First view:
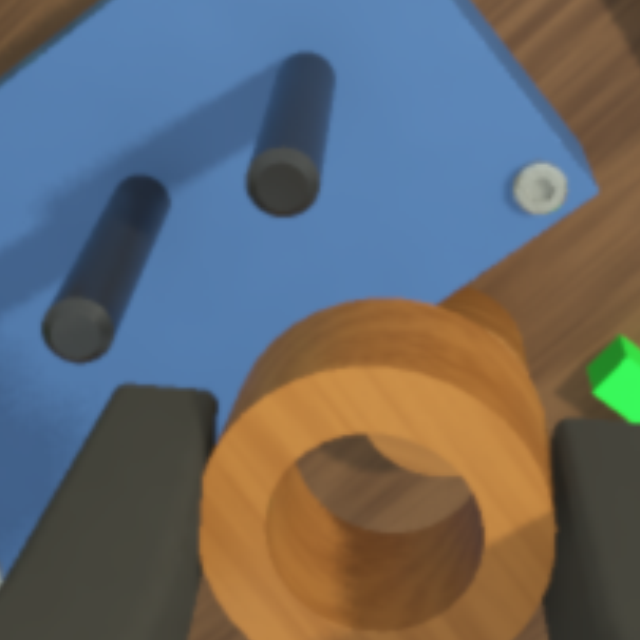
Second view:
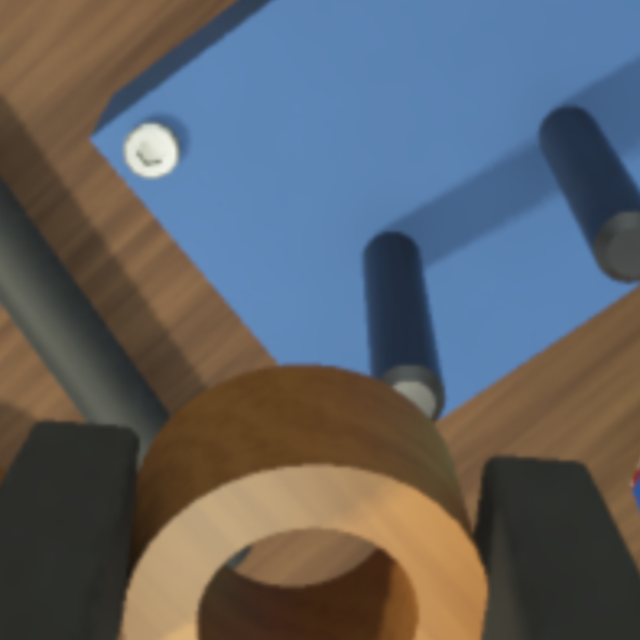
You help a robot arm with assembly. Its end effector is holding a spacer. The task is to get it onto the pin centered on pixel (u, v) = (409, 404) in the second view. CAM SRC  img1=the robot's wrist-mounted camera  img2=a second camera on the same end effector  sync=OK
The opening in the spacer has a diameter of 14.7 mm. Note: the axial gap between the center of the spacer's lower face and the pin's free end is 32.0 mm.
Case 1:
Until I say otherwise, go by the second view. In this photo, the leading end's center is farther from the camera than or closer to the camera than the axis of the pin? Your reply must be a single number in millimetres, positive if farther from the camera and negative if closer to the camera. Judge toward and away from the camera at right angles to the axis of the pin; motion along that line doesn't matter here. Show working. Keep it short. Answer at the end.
The second view: leading end at [296, 504], pin at [409, 404]
The first view: leading end at [389, 445], pin at [281, 187]
Let g be the gap along the axis, d the offset away from the second view's camera, and s the offset to the right in the second view
s ≈ -10.0 mm
In the second view it looks 6.2 mm out along the axis: 0.47 g + 0.88 d + 0.07 s = 6.2
In the first view it looks 17.4 mm out along the axis: 0.36 g - 0.89 d + 0.26 s = 17.4
Solving: g = 32.3 mm, d = -9.4 mm
So: -9.4

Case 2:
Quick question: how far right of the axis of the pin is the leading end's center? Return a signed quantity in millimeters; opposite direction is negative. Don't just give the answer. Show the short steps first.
Leading end at [296, 504], pin at [409, 404]
Gap along the axis ≈ 32.0 mm
Pushed straight on, it lands at [302, 320]
Its miss has a component of 102.7 px left
Scale that way ≈ 10.31 px/mm
Offset = 102.7 / 10.31 = 10.0 mm
So: -10.0

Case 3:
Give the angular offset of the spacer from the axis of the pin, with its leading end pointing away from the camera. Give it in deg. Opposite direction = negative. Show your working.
If it were straight, the spacer would be seen about 32° from end-on
It's seen about 36° from end-on
Its rear end leans 36 - 32 = 4° farther from the camera, so its leading end points closer to the camera
So: -4

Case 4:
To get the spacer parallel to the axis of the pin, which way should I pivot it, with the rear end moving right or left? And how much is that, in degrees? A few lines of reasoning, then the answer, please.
Leading end at [296, 504]
10 mm back along its center line: [305, 594]
If it were straight, that would be at [294, 586]
The difference has a component of 10.6 px right
At about 14.8 px/mm, that's 10.6 / 14.8 = 0.7 mm
Its rear end leans asin(0.7 / 10) = 4° that way, so its leading end points left
So: 4° left
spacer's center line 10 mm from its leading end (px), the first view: [377, 513]
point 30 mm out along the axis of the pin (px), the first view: [250, 327]
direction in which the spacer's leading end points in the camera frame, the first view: [0.08, -0.22, 0.97]
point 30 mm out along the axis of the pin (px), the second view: [432, 591]
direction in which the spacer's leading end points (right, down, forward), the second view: [-0.08, -0.35, 0.93]
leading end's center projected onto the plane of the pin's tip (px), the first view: [390, 271]

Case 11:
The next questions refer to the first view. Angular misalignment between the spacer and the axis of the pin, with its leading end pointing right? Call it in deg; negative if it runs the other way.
5
